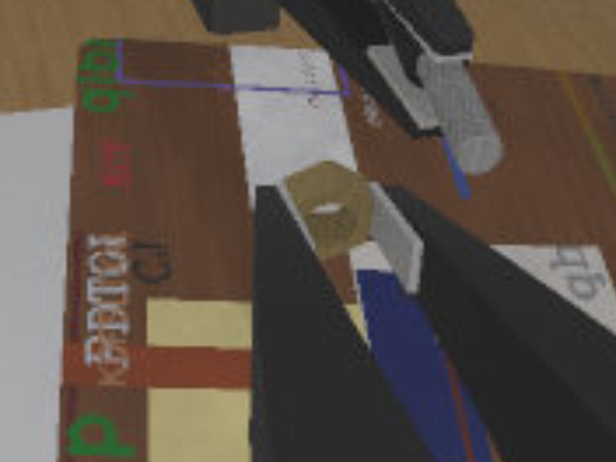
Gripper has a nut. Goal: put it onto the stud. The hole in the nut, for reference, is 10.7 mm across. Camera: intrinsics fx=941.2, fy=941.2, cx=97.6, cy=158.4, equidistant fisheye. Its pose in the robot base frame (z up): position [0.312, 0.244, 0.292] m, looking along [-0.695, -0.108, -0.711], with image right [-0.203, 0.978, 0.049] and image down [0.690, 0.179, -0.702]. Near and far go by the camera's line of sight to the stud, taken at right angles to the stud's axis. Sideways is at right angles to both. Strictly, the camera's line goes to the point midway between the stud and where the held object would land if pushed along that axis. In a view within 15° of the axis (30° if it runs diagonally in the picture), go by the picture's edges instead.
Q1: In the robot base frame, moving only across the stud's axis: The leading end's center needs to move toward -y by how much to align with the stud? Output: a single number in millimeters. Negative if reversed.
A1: -28.8
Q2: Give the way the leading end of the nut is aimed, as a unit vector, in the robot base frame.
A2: [-0.98, -0.19, -0.09]
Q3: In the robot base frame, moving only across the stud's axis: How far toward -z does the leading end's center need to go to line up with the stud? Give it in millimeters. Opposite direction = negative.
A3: -11.3
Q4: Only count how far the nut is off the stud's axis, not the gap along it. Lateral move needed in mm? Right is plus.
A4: 31.3 mm
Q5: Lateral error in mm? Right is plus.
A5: -31.3 mm
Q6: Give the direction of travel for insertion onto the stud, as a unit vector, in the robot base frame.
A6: [-0.98, -0.19, -0.09]
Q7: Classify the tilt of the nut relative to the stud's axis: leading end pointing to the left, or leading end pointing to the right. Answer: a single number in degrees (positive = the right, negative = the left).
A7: 0
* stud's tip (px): (479, 156)
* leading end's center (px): (321, 194)
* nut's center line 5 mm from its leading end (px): (325, 213)
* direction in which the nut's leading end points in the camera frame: [0.01, -0.64, 0.77]
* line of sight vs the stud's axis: 45°
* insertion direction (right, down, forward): [0.01, -0.64, 0.77]
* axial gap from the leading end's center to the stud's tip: 0.1 mm
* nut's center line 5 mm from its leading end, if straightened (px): (325, 213)
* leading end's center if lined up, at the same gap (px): (480, 156)
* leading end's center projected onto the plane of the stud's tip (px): (321, 194)
